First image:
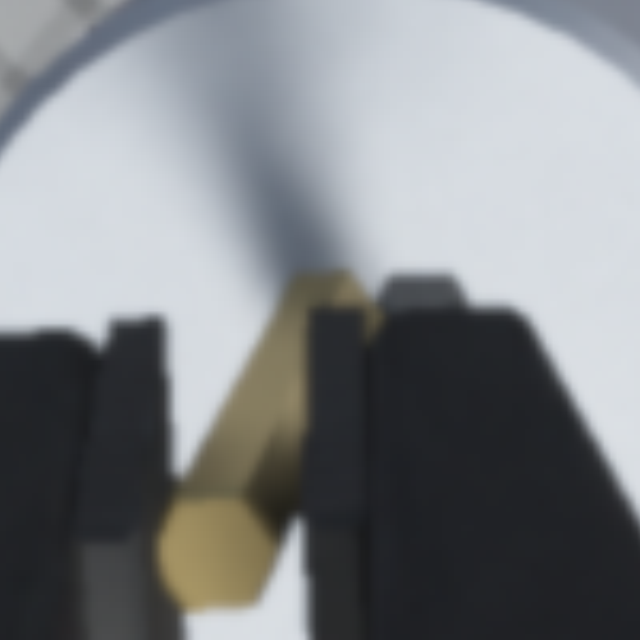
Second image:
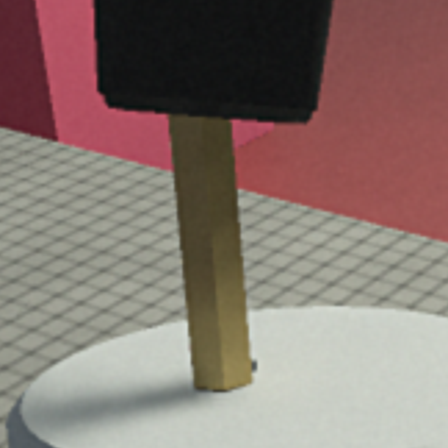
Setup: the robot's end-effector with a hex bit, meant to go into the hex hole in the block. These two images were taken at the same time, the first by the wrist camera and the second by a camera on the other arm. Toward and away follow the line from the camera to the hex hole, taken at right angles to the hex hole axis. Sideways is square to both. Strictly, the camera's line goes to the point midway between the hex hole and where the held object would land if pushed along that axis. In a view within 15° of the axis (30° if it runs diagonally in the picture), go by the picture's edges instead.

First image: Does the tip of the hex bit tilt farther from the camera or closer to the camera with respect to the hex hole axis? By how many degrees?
0°
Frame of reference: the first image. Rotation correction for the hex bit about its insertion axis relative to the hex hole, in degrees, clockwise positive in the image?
+5
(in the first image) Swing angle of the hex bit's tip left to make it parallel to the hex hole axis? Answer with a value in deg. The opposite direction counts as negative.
0
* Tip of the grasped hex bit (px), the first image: x=328, y=318
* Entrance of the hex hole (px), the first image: x=422, y=323
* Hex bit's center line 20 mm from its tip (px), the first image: x=266, y=444
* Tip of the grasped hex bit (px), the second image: x=222, y=383
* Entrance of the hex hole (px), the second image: x=227, y=367
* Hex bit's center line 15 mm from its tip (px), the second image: x=207, y=205
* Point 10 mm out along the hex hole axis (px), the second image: x=217, y=254
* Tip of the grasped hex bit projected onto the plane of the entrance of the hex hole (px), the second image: x=223, y=385
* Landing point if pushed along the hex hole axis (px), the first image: x=328, y=317
